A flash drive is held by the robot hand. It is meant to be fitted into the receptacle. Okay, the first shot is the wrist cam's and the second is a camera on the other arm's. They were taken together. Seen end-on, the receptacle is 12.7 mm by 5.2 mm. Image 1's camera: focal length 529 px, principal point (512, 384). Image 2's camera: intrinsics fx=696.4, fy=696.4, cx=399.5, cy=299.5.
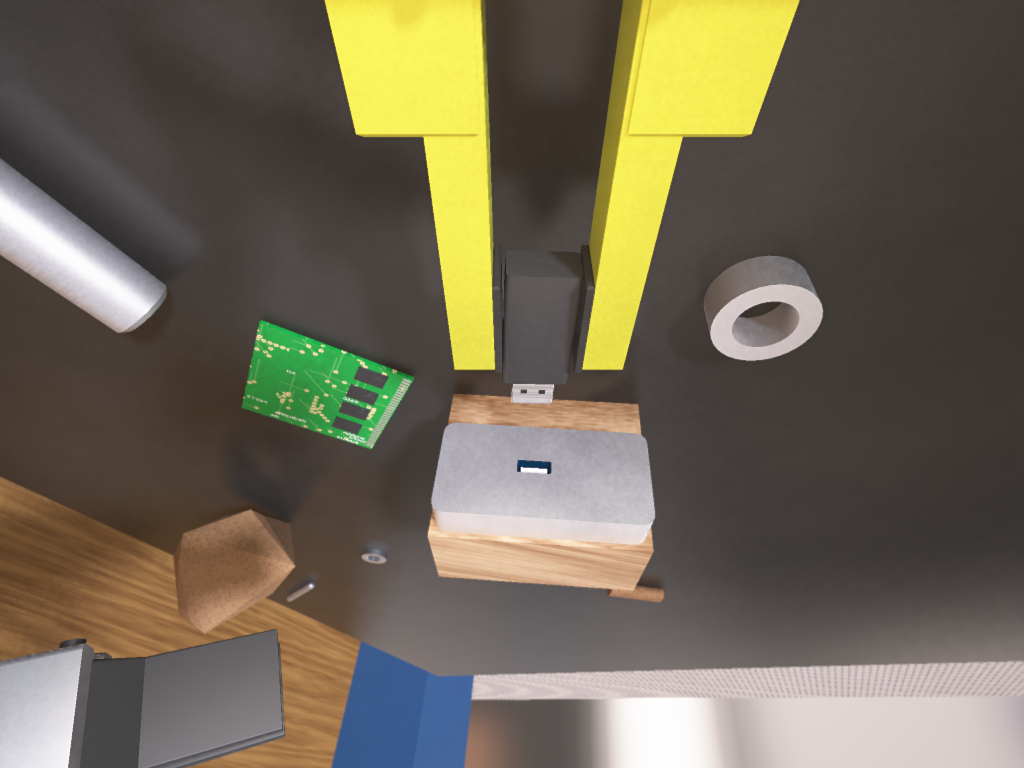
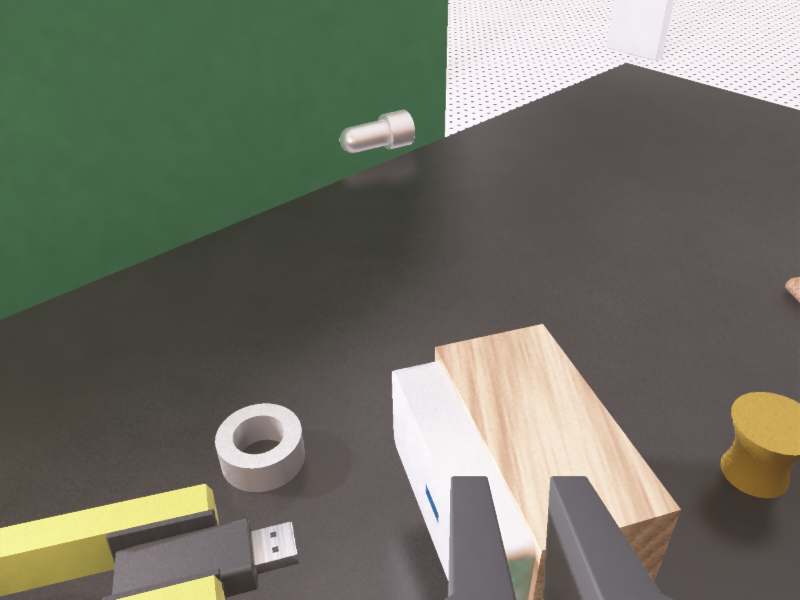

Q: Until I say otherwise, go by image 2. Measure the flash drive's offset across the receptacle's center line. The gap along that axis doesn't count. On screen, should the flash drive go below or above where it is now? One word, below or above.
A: above

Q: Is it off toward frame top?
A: No

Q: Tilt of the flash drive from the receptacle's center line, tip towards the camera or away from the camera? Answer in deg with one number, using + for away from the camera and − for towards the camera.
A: -2

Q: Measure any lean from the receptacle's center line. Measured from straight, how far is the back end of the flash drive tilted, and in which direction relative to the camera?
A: 2°, away from the camera

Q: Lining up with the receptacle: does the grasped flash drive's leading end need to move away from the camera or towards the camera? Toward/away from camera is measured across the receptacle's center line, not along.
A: away

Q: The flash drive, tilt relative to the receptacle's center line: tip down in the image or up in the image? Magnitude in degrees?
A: down, 1 degree

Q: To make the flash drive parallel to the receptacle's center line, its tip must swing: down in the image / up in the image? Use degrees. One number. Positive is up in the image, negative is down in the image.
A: 1

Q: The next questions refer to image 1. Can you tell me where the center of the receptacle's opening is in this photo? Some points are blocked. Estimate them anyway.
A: (534, 466)

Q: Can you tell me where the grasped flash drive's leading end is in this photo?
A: (531, 398)

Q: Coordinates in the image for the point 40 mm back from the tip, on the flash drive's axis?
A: (541, 294)

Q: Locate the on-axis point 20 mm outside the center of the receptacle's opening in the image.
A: (536, 435)

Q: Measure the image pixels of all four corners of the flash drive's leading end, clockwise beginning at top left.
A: (511, 392), (550, 392), (551, 404), (511, 403)

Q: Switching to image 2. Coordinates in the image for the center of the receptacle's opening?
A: (431, 502)

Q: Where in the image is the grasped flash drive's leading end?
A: (295, 541)

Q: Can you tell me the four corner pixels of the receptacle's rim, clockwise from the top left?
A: (425, 481), (438, 514), (438, 524), (425, 492)

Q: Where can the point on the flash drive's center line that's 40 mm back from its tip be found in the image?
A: (153, 578)

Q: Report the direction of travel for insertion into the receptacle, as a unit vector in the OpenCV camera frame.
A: [0.96, -0.19, 0.22]

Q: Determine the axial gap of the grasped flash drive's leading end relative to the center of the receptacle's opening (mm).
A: 42.6 mm

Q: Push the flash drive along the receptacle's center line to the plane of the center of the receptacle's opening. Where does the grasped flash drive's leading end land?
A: (434, 504)

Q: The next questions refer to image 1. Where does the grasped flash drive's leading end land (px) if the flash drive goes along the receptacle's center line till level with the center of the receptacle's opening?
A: (527, 471)

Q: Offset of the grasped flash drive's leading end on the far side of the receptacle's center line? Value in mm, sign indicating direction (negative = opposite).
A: -2.0

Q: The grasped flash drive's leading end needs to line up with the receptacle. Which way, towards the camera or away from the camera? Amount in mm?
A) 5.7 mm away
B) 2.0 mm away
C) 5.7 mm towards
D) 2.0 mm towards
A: B

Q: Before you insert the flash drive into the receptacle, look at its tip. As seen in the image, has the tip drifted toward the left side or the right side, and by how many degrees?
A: The left side, 2 degrees

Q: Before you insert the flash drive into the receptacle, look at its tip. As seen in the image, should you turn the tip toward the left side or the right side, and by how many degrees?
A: The right side, 2 degrees
